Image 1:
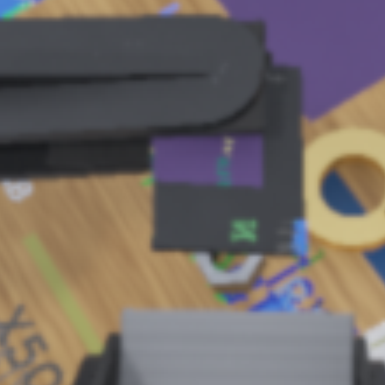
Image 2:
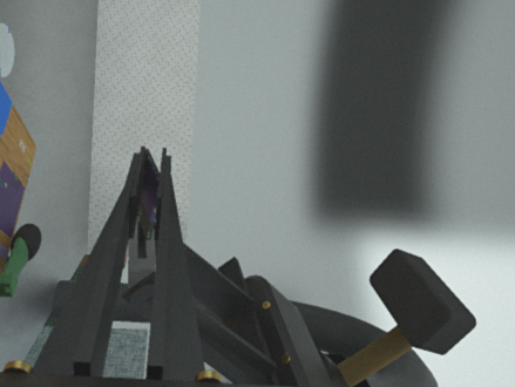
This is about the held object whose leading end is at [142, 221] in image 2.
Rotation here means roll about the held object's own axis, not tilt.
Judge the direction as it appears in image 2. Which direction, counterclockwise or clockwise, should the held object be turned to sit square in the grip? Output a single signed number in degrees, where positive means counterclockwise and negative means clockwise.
-19

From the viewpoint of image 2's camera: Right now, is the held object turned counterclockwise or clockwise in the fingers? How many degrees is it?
counterclockwise, 19 deg

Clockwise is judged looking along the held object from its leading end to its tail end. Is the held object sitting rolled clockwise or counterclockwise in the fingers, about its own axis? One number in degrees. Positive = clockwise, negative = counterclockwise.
19
